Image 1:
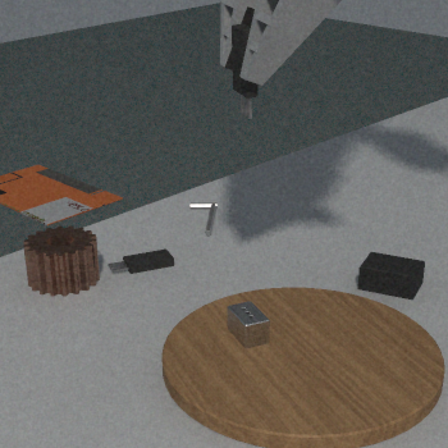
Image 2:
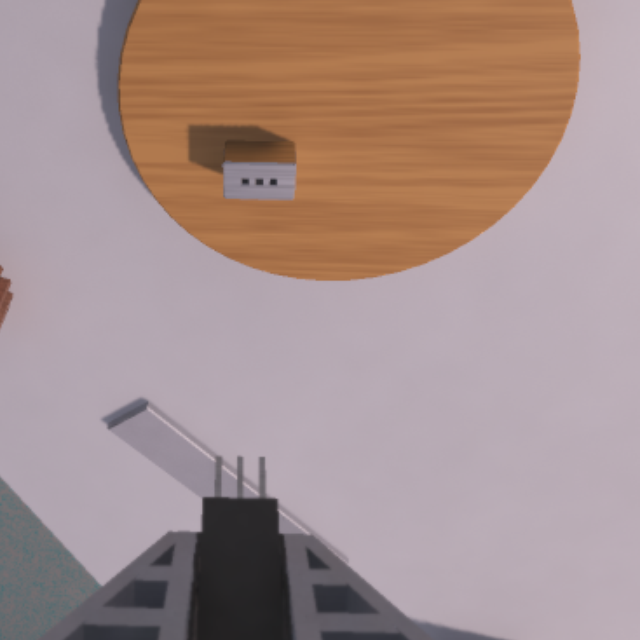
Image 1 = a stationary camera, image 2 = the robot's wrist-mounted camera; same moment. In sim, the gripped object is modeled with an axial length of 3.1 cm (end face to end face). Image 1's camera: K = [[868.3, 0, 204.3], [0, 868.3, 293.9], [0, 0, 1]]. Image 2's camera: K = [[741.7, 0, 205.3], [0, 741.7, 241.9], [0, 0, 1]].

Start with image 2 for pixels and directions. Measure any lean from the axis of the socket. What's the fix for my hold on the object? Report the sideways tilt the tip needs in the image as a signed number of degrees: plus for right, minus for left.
2°

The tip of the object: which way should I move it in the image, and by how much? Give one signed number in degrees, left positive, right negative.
-2°

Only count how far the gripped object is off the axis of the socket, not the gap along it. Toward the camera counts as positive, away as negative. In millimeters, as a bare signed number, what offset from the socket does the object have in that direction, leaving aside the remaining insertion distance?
-1.2

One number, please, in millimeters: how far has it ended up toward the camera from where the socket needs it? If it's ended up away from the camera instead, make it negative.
-1.2 mm

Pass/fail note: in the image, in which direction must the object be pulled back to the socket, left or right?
Right

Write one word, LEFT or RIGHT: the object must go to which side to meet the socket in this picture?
RIGHT

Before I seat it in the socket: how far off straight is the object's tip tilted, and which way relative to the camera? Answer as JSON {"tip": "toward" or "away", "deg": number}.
{"tip": "toward", "deg": 2}

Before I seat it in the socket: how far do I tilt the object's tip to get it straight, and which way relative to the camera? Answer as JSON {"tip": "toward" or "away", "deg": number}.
{"tip": "away", "deg": 2}
